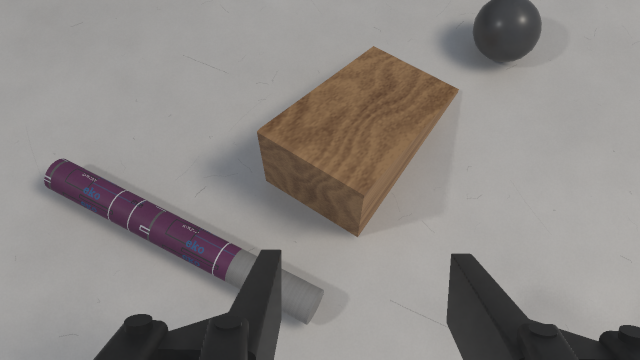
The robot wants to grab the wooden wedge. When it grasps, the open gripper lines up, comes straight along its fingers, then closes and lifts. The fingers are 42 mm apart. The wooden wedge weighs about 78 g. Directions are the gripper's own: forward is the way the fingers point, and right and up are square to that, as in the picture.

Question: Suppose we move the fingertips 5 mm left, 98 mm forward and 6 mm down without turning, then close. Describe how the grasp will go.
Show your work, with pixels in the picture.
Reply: Open fingertips: [290, 207] and [388, 209]
Their height above the table: 27 mm
Way in: clear.
The fingers overlap it by 14 mm from their tips.
They only catch its edge, so the first finger pushes it aside.
Answer: A finger catches its edge, and pushes it aside.
